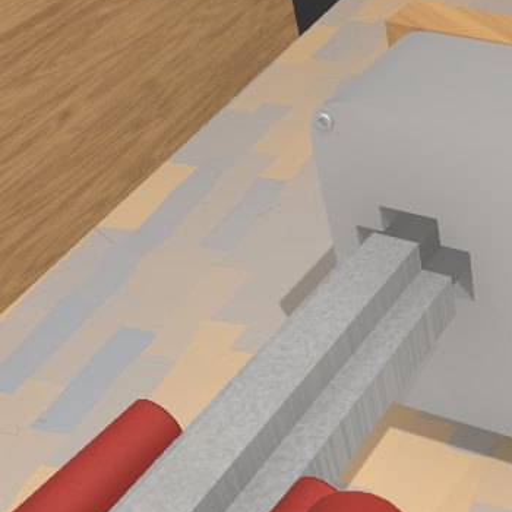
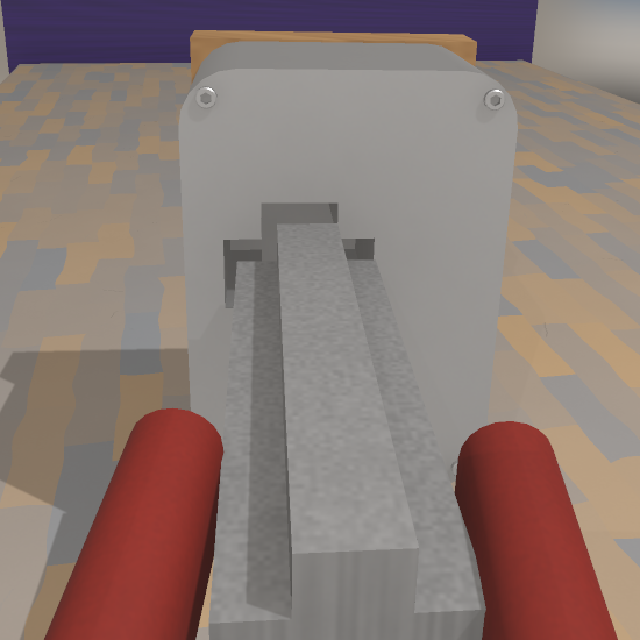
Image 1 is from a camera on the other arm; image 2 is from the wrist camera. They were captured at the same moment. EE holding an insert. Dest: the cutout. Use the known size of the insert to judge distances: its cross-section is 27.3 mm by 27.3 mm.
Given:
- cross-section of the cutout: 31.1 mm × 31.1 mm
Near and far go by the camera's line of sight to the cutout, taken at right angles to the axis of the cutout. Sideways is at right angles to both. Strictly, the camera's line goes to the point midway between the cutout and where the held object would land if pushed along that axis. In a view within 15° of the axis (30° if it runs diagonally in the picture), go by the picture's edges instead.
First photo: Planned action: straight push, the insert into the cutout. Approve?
Yes. It's lined up and straight, so guide it straight in.
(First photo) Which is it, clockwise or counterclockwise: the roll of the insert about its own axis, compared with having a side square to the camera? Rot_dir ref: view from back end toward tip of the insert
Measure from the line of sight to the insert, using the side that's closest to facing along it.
Counterclockwise
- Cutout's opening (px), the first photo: (415, 263)
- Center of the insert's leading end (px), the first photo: (402, 282)
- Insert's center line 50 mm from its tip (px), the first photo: (280, 431)
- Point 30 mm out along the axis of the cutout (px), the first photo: (351, 342)
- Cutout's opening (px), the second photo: (299, 273)
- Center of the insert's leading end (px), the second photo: (306, 287)
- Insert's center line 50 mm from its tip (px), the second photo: (324, 436)
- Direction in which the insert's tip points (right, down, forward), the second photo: [-0.09, -0.34, 0.94]
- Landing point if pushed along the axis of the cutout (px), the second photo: (304, 271)
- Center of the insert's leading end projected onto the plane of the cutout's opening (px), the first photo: (419, 262)
